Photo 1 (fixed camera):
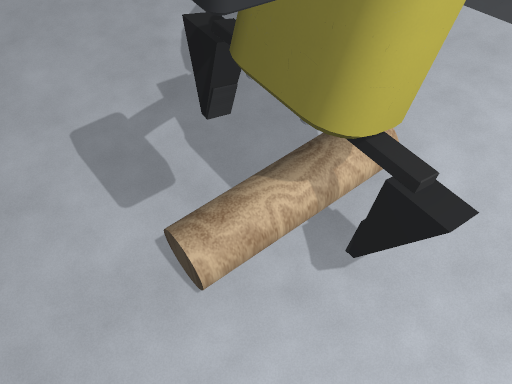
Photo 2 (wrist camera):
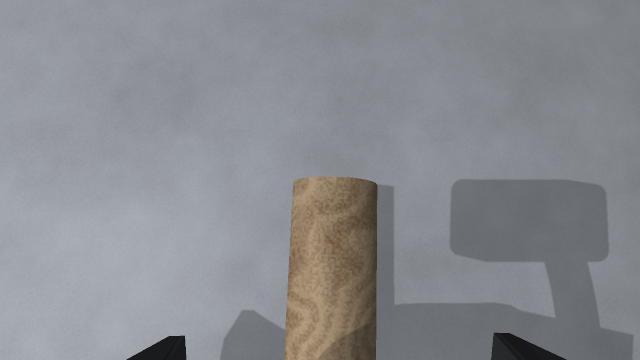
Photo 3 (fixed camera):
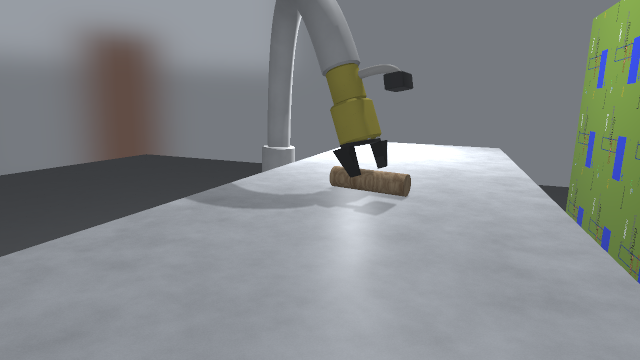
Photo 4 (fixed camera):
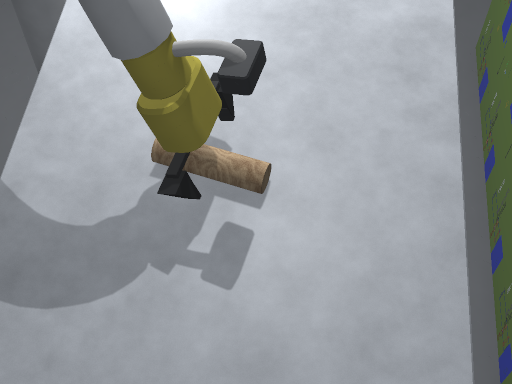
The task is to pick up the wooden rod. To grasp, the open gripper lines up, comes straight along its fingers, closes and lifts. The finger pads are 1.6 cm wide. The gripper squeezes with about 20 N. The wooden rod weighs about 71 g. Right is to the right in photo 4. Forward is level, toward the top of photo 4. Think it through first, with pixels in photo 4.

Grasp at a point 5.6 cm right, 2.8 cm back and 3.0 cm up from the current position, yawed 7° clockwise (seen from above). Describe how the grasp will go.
Open fingertips: (243, 200) and (284, 125)
Their height above the table: 6.2 cm
Way in: clear.
Between the pads: nothing. They close 7.3 cm to the side of it.
Answer: The fingers miss it, and close on air.
